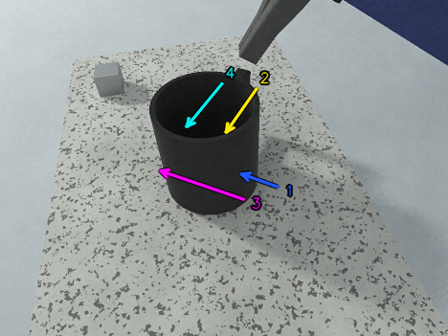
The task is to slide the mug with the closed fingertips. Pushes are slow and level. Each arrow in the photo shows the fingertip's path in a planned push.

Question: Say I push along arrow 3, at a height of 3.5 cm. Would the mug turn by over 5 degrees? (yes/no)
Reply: yes
